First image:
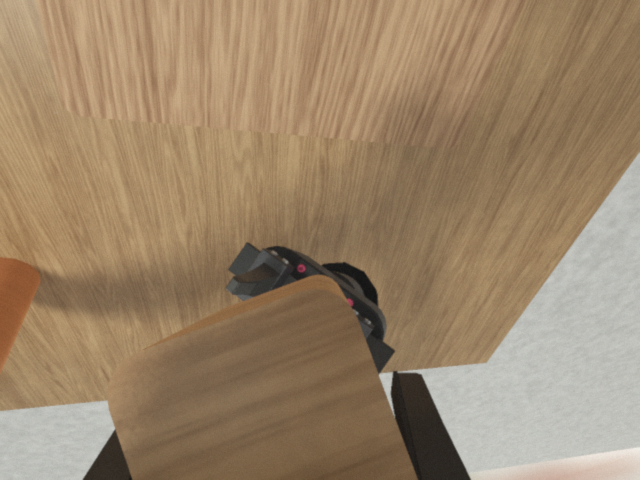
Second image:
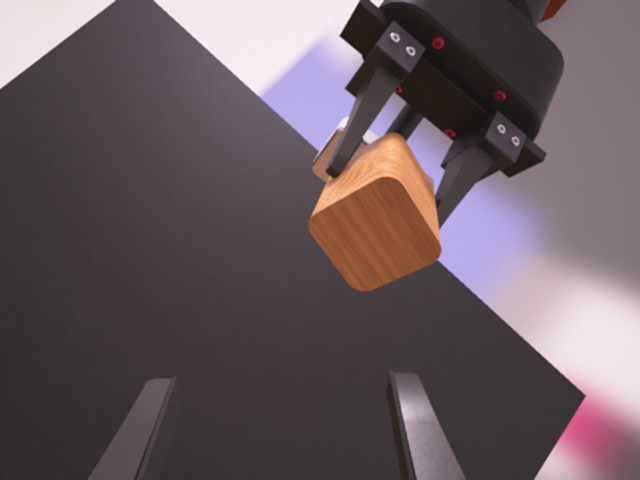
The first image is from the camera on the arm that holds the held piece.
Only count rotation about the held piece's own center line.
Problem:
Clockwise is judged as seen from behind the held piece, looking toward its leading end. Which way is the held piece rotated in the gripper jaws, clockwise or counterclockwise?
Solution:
Counterclockwise
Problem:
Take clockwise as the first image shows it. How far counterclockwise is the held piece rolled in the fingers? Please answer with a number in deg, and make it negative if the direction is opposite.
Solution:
19
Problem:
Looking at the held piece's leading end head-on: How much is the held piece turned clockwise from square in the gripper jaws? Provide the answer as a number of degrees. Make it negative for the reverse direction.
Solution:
19
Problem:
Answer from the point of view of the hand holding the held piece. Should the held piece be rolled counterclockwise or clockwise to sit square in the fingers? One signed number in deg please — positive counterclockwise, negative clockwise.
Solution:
-19
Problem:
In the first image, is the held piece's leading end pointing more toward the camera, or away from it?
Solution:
Away
